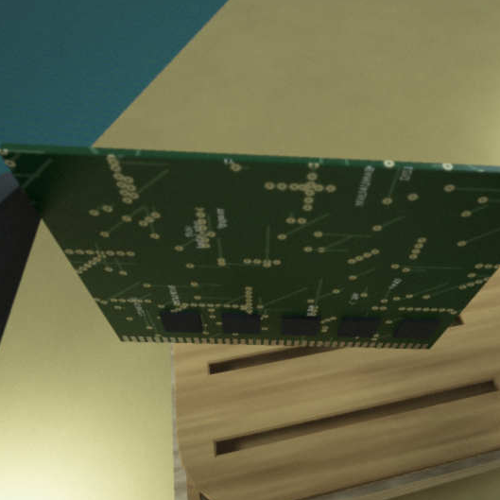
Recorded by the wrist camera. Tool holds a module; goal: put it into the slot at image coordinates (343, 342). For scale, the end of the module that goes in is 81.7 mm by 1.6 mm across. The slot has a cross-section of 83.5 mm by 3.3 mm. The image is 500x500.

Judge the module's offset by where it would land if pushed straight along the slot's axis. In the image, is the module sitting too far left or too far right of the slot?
Left
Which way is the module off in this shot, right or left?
It's off to the left.
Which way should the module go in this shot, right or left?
It should go right.
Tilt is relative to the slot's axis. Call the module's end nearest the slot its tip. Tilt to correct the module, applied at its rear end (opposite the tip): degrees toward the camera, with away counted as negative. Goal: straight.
-3°
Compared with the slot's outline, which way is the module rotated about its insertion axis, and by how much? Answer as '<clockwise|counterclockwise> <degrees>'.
clockwise 12
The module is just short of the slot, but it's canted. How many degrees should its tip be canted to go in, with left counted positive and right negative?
-2°
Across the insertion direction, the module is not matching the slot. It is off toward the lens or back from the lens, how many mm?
Toward the lens, 13.1 mm.
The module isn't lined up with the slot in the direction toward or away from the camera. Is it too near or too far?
Too near
